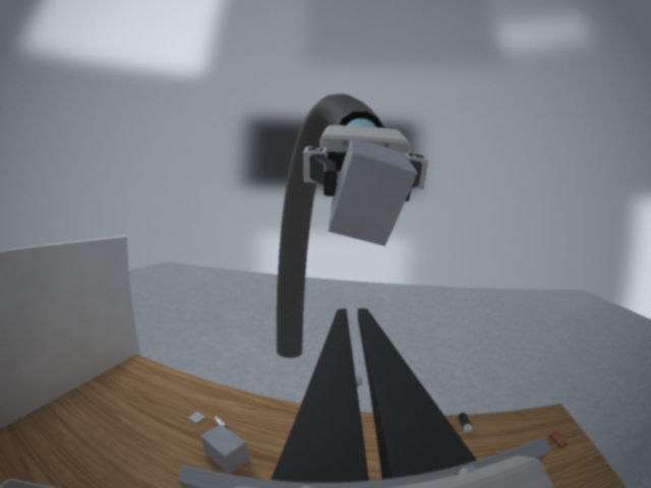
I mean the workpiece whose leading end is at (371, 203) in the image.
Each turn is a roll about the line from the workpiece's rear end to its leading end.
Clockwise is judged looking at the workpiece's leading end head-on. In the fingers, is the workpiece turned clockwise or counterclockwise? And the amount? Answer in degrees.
Clockwise, 14°
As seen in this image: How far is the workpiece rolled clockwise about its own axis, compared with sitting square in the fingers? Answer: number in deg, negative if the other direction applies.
14
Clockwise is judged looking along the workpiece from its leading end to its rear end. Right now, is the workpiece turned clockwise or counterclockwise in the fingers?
Clockwise
